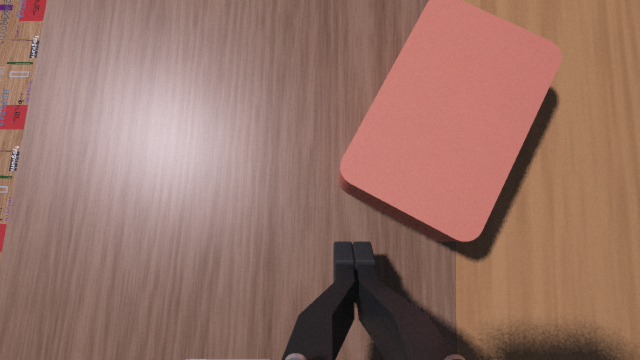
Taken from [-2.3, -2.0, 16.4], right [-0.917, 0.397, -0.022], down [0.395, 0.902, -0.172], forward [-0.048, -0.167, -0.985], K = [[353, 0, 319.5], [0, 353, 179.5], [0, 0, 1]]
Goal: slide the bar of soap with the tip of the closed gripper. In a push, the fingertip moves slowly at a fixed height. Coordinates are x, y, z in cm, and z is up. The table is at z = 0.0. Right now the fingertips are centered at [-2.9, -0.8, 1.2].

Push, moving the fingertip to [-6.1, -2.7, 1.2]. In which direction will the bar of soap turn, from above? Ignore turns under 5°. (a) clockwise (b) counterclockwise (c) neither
c

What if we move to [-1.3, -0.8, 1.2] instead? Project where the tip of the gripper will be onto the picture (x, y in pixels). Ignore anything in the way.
[317, 276]

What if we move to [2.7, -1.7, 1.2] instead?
[220, 297]

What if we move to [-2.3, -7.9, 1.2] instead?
[275, 119]

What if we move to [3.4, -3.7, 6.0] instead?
[125, 263]
